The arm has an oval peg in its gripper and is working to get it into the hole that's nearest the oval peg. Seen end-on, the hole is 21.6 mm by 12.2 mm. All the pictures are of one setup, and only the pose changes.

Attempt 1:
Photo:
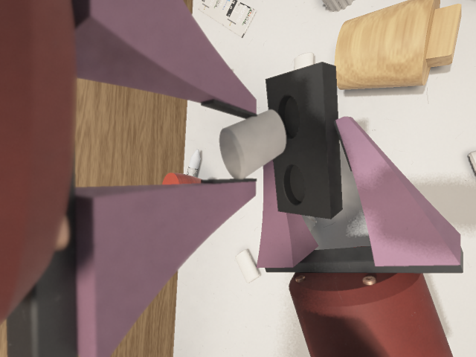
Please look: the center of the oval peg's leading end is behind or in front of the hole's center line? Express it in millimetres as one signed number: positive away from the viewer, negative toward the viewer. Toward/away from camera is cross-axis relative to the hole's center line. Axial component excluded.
-3.0

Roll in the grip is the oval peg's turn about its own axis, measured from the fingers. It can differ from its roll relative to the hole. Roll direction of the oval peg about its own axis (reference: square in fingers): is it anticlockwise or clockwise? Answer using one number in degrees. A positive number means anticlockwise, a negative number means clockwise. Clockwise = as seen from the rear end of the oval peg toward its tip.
0

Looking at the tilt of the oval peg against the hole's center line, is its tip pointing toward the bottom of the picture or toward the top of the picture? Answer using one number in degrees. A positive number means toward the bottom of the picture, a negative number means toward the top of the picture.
-12

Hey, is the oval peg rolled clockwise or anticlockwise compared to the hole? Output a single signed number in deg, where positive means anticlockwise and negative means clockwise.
0

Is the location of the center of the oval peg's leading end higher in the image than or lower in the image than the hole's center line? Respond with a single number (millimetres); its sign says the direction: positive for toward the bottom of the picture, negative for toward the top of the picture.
6.0

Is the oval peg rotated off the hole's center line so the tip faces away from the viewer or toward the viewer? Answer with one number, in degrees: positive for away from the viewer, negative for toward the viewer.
1
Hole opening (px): (287, 117)
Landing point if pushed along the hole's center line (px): (293, 129)
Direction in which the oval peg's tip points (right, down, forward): [0.62, -0.41, 0.67]

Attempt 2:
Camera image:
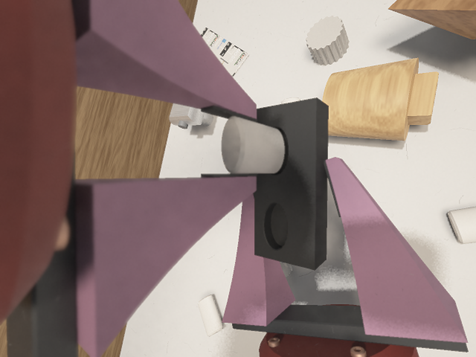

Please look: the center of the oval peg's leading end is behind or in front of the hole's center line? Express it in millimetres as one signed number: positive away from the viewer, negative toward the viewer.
0.0

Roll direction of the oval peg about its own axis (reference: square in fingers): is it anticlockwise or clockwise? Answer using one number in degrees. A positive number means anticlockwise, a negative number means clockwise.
0

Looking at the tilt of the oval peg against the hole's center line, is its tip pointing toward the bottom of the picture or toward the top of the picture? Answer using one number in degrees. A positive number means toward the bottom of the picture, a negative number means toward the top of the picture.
0

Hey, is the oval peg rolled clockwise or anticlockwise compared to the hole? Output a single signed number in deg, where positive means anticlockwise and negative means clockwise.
0

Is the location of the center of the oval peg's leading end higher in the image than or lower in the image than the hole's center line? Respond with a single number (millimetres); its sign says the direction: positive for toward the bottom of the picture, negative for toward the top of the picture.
0.0

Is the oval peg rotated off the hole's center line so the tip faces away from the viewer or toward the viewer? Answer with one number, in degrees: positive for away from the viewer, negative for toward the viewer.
0
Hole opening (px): (275, 151)
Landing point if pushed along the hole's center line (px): (275, 151)
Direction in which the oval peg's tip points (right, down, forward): [0.60, -0.02, 0.80]
